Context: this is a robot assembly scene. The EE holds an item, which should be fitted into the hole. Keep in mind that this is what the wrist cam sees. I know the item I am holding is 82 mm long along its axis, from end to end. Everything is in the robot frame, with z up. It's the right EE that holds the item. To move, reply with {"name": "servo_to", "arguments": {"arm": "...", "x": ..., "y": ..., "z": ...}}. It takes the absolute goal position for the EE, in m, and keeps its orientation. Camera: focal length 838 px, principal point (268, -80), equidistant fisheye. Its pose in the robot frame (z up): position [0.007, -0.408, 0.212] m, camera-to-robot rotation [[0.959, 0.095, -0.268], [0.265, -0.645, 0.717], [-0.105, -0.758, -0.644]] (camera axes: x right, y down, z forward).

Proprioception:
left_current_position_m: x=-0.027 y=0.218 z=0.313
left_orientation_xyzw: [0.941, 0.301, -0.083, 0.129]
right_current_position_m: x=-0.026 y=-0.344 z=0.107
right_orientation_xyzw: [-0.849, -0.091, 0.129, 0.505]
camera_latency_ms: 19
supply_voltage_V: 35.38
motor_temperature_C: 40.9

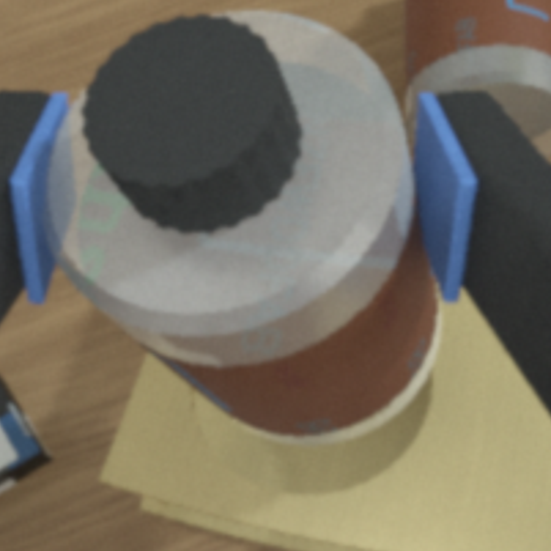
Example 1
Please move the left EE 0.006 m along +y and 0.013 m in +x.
{"name": "servo_to", "arguments": {"arm": "left", "x": -0.014, "y": 0.224, "z": 0.313}}
